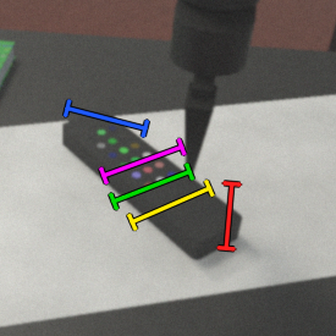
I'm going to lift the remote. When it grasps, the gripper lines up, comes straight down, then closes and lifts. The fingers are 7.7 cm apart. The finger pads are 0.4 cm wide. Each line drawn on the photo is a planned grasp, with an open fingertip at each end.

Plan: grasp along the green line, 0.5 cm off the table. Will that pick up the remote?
Yes
